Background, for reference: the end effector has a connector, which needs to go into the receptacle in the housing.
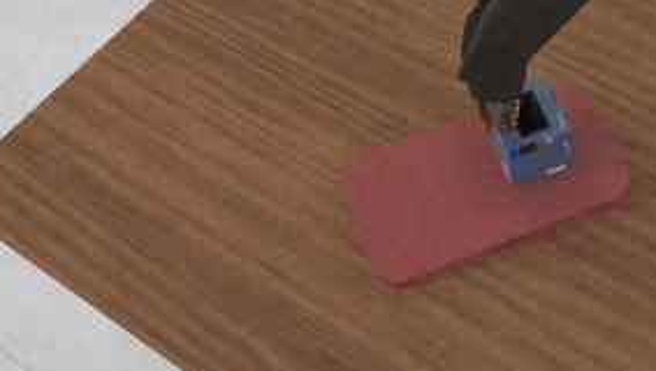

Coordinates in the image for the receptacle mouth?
(526, 113)
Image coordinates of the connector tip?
(504, 118)
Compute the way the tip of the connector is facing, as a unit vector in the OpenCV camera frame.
[0.07, 0.54, 0.84]
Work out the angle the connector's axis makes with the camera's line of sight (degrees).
37°
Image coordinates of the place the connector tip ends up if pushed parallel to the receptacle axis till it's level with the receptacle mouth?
(506, 127)
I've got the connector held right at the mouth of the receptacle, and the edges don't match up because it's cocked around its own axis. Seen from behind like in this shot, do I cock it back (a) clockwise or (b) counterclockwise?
b
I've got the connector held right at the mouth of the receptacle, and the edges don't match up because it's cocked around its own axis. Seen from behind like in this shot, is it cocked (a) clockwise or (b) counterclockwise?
a
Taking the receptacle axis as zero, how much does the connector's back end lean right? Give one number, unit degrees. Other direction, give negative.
-1
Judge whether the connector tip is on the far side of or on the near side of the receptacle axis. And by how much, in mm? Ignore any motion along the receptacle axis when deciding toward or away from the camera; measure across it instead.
near side, 3.6 mm
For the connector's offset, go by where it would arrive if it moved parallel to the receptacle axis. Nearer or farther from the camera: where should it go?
farther
